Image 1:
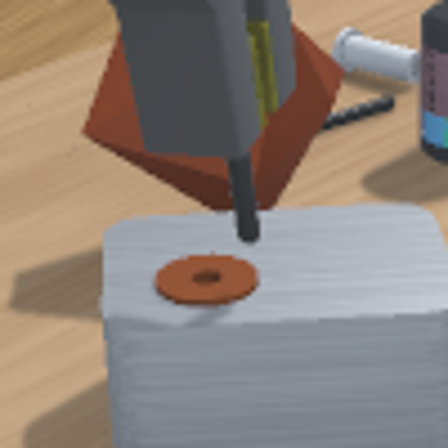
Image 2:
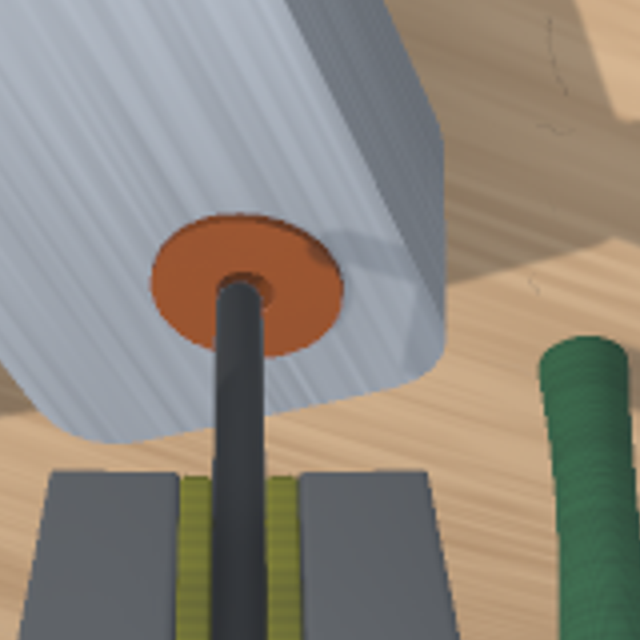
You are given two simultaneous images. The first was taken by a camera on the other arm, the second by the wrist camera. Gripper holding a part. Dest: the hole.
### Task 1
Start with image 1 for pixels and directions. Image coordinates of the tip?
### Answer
(250, 242)
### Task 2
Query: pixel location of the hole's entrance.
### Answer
(206, 277)
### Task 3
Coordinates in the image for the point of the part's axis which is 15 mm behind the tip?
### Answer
(240, 168)
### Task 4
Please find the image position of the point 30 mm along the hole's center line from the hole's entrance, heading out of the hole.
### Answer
(198, 124)
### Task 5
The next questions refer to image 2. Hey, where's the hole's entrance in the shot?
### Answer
(246, 293)
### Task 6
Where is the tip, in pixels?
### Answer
(239, 288)
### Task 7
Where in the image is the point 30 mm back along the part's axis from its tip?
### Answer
(239, 578)
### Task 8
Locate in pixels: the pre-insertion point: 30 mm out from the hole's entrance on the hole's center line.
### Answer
(210, 542)
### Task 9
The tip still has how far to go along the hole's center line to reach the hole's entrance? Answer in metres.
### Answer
0.008 m
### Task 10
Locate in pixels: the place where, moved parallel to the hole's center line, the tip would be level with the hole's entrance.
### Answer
(248, 227)
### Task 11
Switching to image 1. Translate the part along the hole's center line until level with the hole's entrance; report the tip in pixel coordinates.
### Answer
(251, 283)
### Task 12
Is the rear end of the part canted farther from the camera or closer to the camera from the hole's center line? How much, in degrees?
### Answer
Closer, 4 degrees
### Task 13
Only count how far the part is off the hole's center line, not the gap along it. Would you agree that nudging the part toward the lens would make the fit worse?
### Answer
Yes
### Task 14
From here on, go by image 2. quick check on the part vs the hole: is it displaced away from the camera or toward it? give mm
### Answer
toward the camera, 9 mm
